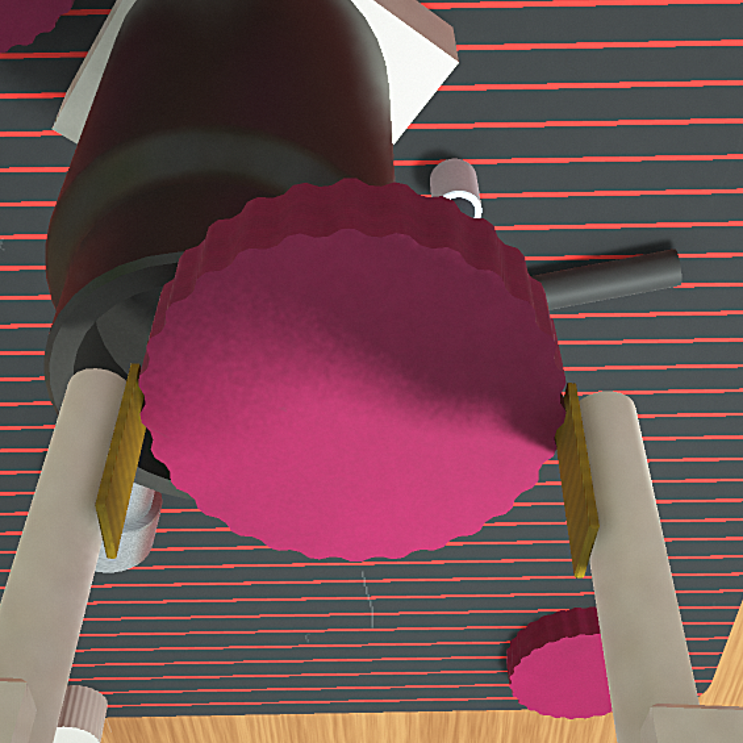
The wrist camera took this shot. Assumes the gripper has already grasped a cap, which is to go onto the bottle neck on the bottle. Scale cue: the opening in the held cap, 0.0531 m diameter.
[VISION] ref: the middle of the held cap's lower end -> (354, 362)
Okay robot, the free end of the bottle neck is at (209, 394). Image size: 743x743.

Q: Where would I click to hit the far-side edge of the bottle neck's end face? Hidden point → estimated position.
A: (208, 501)

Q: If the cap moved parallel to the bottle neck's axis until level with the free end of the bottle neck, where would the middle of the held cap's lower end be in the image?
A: (353, 330)

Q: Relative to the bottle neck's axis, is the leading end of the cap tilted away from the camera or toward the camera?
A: Away

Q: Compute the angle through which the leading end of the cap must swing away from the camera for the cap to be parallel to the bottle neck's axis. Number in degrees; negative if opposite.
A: -2.3

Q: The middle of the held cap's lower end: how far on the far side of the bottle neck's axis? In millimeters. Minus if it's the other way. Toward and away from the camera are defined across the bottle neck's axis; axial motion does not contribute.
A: -14.6

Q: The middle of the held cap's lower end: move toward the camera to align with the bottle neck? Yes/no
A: No

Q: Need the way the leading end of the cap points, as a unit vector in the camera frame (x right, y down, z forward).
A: [0.00, -0.68, 0.74]

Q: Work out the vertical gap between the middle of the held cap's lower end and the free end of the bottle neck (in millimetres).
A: 7.3 mm

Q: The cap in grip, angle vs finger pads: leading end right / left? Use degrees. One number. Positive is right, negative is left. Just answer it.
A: -0.6

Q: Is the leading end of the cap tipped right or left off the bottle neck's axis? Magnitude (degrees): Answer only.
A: Right, 1.4°

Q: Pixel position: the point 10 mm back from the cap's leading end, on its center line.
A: (353, 406)
